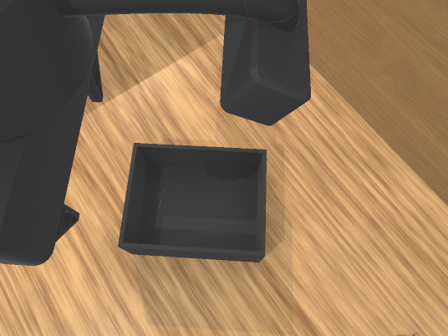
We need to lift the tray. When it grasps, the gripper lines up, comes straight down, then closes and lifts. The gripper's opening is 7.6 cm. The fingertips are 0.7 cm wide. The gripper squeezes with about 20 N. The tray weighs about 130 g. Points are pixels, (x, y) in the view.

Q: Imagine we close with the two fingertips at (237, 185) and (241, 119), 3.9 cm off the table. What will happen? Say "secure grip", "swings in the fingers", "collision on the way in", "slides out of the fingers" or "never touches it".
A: secure grip
